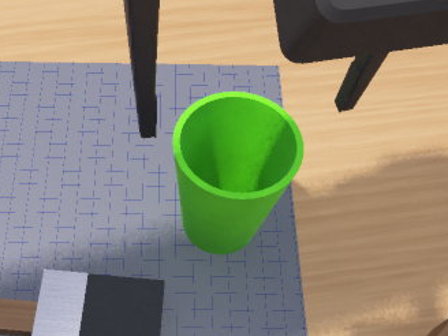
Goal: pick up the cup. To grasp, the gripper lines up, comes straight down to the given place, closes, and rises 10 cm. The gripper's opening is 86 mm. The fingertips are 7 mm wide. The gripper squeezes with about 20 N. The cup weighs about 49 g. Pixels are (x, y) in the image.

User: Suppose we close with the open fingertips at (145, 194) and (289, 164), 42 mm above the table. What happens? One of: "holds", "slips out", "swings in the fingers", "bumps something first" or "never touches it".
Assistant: holds
